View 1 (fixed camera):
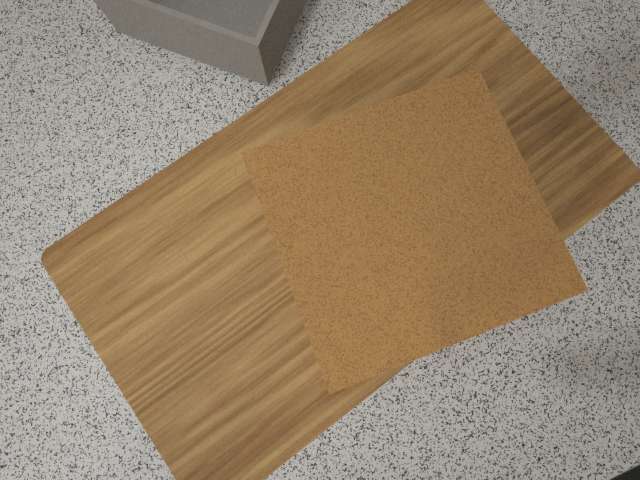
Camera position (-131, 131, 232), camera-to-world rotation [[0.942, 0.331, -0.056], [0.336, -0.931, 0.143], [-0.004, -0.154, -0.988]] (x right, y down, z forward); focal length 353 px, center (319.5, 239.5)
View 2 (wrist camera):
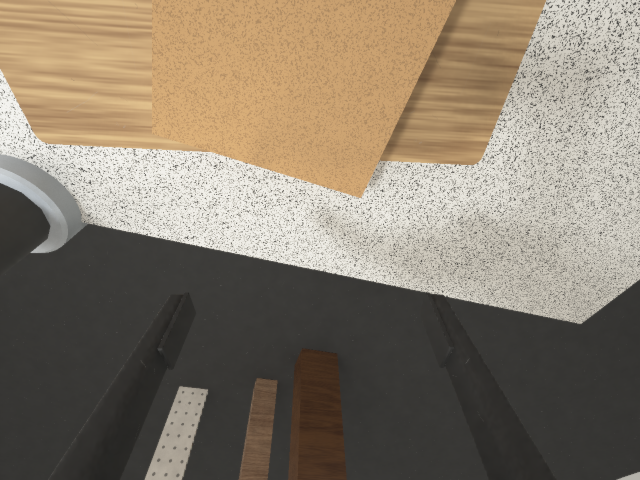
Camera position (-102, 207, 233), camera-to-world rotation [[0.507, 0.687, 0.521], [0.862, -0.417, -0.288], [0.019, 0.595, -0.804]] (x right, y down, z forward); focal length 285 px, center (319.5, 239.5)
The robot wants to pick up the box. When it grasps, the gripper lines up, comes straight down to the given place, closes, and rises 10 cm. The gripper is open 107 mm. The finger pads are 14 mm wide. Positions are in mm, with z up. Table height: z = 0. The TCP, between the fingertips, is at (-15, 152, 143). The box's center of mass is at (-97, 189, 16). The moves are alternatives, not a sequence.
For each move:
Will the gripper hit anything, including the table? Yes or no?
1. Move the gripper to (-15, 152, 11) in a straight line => No
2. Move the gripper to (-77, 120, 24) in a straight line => Yes
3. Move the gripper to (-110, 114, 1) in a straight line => Yes
